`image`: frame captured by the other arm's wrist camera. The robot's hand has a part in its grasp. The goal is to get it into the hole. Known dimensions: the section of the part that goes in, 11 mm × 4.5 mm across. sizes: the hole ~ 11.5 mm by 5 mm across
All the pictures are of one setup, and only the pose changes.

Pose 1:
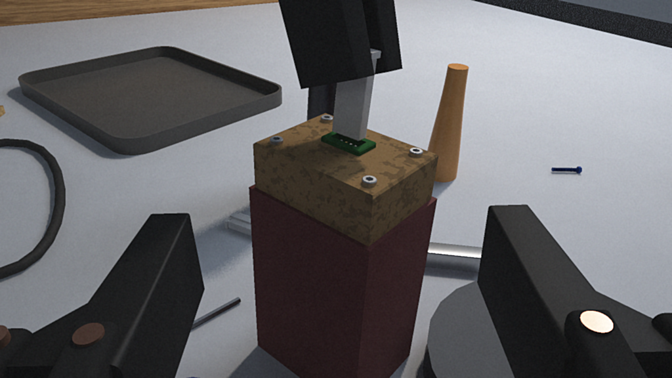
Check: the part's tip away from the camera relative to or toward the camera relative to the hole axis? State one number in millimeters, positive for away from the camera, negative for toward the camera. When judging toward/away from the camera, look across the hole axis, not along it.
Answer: 0
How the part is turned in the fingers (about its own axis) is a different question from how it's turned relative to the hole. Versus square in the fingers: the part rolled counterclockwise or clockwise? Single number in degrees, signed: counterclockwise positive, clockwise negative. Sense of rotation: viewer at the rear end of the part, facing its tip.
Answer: 3
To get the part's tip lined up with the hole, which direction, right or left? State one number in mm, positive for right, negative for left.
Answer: 0
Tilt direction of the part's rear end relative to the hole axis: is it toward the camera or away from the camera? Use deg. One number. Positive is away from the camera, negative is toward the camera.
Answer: 4
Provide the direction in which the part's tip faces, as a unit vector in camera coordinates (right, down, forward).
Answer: [-0.10, 0.88, 0.46]

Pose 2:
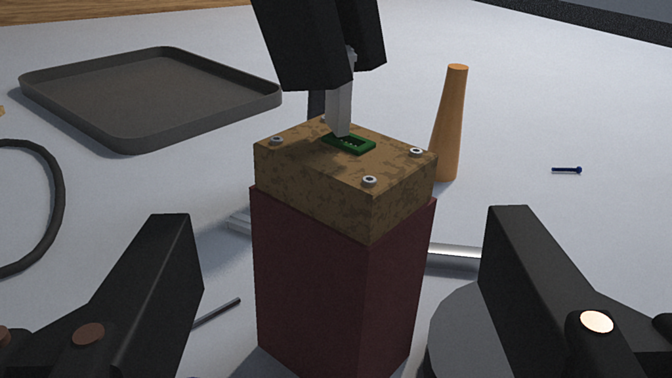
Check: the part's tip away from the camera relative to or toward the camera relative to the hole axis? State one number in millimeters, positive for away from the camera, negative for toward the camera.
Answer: 4
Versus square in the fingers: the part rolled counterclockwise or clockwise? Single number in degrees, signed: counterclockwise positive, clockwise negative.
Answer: -26
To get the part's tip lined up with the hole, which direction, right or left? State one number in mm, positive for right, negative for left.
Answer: 4
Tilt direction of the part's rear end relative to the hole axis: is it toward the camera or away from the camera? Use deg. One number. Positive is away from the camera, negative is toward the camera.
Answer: -7
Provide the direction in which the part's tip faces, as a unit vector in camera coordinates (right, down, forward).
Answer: [-0.04, 0.78, 0.62]

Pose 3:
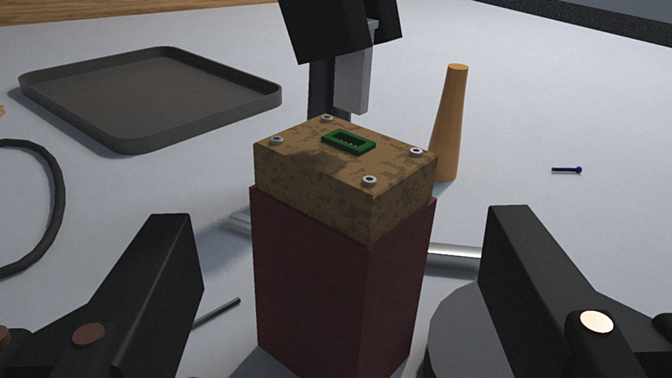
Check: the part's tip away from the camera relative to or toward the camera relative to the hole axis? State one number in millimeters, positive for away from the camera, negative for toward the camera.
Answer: 0
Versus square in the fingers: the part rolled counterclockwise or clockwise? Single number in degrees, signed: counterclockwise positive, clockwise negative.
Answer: 0
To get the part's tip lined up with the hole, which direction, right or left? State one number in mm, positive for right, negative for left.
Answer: 0
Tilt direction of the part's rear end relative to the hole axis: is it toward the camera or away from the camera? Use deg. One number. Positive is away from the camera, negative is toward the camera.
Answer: 0
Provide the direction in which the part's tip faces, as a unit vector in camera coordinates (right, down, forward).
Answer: [-0.04, 0.85, 0.52]

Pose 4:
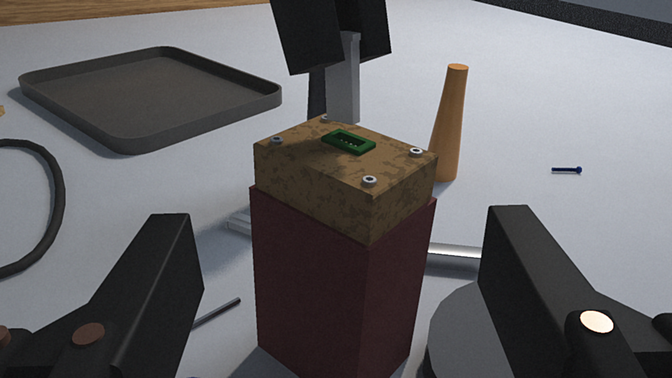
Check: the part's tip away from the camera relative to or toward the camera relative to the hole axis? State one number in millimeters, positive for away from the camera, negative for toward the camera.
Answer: 3
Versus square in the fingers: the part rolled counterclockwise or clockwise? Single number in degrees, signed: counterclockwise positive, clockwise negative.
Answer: 22
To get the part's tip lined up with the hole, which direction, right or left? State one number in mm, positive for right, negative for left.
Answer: 2
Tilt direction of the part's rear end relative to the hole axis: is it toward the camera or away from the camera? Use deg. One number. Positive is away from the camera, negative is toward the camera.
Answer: 6
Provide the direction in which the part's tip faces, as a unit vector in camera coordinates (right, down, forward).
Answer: [0.03, 0.91, 0.42]

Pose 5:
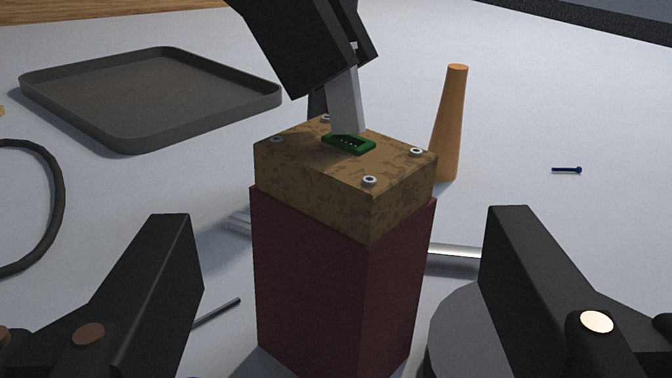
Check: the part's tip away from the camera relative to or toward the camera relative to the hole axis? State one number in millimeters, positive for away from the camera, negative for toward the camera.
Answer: 0
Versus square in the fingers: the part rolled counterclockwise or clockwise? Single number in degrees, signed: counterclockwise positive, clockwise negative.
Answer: -8
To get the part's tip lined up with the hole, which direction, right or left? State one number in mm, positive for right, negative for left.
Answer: 0
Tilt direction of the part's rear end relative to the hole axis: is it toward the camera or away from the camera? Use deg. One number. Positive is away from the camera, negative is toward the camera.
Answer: 13
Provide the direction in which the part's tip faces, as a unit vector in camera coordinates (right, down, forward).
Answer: [0.15, 0.94, 0.30]

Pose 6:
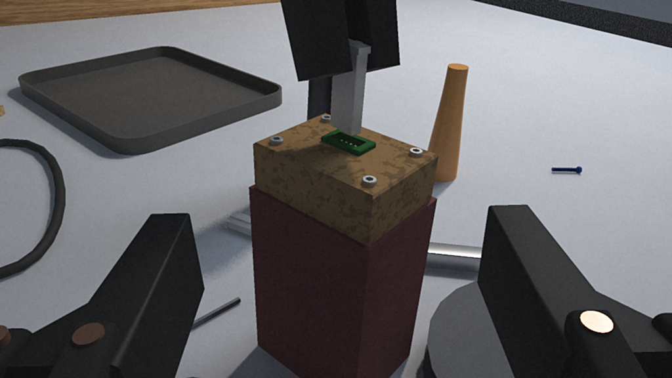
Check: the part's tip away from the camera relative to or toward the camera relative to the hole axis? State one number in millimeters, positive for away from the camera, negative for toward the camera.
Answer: 1
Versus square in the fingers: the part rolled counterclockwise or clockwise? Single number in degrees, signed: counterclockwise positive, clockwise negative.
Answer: 13
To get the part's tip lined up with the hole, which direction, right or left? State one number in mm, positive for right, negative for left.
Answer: 1
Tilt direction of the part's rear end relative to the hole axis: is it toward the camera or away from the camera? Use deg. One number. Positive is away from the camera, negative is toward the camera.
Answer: 1
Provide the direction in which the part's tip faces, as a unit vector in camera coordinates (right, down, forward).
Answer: [-0.05, 0.86, 0.51]

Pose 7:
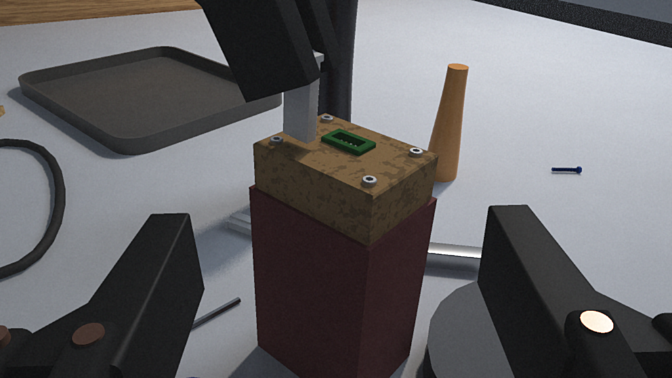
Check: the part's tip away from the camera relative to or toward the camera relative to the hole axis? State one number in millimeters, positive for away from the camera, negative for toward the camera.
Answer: -2
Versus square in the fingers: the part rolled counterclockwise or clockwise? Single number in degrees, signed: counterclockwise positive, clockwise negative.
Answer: -16
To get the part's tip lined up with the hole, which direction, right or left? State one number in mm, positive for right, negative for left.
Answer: 16
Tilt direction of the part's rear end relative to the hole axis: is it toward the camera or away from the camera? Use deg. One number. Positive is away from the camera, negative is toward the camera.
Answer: -1
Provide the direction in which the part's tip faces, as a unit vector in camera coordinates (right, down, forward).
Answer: [-0.08, 0.84, 0.54]

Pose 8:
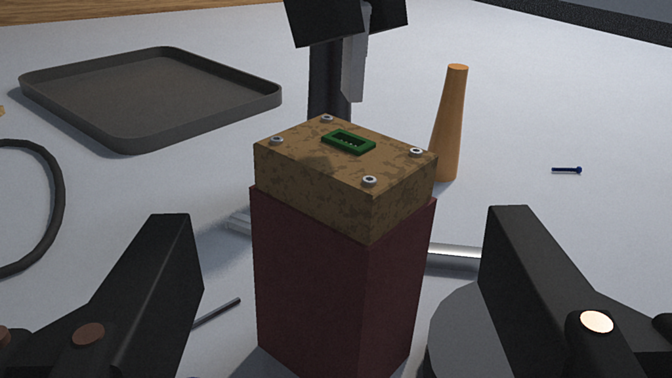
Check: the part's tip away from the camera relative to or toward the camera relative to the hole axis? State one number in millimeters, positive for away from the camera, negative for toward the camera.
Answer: 0
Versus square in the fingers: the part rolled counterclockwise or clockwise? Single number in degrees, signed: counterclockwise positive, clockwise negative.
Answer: -26
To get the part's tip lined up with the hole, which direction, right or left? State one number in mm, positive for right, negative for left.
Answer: 0
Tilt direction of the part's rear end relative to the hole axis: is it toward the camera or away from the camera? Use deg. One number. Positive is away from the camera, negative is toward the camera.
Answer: 0
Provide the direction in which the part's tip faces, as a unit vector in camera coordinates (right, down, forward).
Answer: [-0.04, 0.85, 0.52]
